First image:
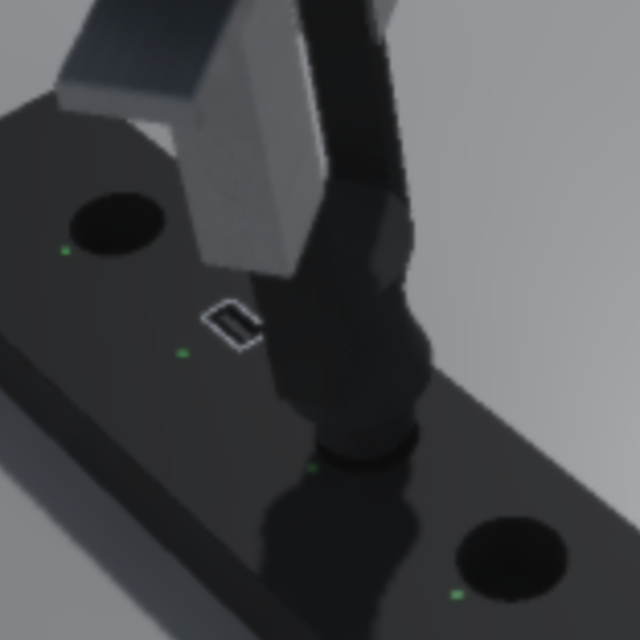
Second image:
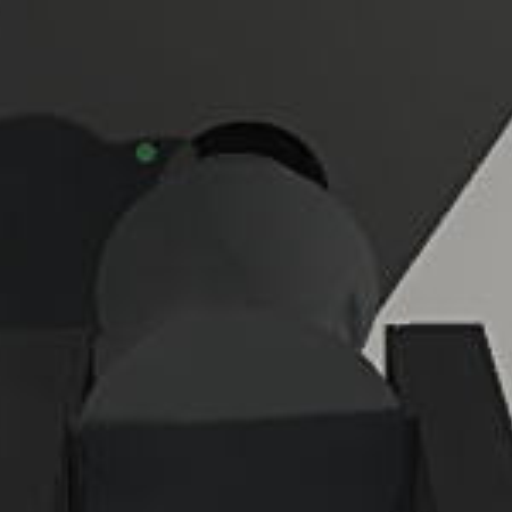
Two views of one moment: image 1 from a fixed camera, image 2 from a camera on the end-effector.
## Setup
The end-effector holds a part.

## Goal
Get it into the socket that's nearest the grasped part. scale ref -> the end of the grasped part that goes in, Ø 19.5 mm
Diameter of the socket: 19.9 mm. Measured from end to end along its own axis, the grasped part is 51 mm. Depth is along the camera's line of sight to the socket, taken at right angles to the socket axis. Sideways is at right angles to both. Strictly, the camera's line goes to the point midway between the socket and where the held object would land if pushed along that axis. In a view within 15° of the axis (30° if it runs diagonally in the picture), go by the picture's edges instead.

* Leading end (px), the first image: [364, 416]
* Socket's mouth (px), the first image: [366, 435]
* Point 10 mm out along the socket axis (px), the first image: [363, 396]
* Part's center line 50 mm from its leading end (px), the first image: [332, 244]
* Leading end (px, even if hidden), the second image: [235, 235]
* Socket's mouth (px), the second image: [242, 206]
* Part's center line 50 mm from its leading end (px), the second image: [241, 457]
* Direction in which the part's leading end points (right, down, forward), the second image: [-0.01, -0.39, 0.92]
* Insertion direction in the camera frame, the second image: [-0.18, -0.37, 0.91]
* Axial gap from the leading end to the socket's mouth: 6.9 mm
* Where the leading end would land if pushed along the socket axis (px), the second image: [224, 213]
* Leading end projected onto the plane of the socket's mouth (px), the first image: [366, 443]
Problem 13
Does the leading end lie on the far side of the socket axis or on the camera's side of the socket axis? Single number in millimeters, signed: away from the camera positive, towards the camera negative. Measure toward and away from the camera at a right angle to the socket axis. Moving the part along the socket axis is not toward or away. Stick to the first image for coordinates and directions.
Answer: -2.0
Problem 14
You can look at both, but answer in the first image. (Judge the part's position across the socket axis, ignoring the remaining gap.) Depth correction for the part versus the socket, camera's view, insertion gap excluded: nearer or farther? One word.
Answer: farther
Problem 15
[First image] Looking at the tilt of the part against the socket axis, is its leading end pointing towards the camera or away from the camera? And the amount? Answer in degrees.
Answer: Away, 9 degrees
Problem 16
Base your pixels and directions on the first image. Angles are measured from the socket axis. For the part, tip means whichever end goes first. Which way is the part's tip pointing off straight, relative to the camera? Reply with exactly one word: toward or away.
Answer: away
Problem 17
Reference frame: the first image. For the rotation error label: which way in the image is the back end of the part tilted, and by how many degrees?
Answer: Left, 3°
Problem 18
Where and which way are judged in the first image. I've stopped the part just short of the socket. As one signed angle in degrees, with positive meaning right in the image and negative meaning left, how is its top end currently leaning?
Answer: -3°
